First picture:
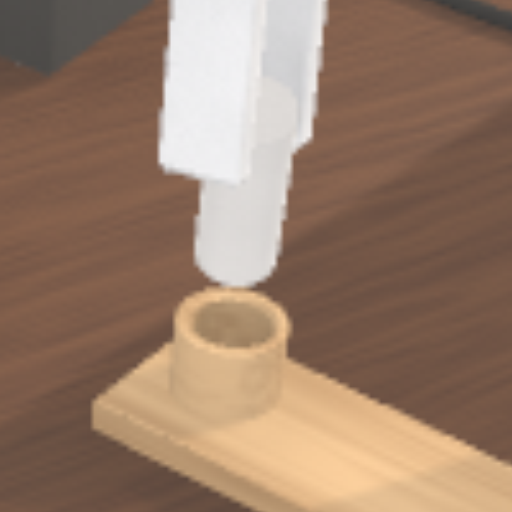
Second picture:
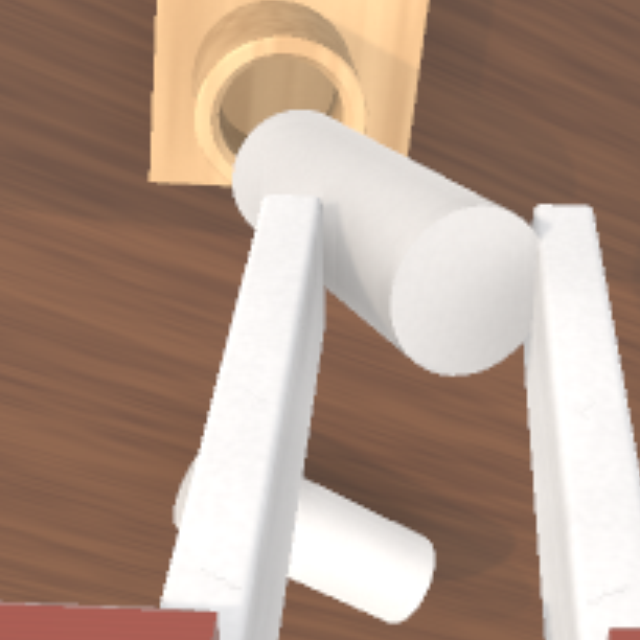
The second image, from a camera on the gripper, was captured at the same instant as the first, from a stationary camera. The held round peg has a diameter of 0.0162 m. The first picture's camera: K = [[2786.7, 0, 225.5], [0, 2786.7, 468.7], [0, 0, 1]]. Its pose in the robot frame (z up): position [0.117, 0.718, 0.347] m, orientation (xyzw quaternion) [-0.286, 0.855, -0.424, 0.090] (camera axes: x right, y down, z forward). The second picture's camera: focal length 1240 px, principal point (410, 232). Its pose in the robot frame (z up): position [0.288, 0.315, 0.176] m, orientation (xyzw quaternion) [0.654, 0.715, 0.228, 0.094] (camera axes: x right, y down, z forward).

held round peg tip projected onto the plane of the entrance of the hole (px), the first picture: (228, 320)
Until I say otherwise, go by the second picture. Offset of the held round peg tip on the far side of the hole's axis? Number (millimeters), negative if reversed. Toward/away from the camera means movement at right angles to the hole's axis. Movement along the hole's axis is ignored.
0.7
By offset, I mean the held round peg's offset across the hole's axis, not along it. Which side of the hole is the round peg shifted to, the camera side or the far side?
The far side, 0.7 mm.
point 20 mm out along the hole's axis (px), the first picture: (241, 236)
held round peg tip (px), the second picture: (296, 175)
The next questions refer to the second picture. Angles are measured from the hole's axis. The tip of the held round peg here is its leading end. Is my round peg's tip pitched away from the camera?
Yes.
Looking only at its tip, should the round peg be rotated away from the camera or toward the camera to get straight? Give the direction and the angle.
Toward the camera, 6°
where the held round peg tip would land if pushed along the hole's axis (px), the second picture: (286, 125)
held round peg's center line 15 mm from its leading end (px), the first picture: (242, 205)
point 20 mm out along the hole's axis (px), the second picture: (294, 184)
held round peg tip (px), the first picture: (235, 252)
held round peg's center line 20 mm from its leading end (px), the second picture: (364, 220)
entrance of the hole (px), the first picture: (232, 320)
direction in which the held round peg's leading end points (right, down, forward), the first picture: [-0.08, 0.53, 0.84]
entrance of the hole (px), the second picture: (282, 120)
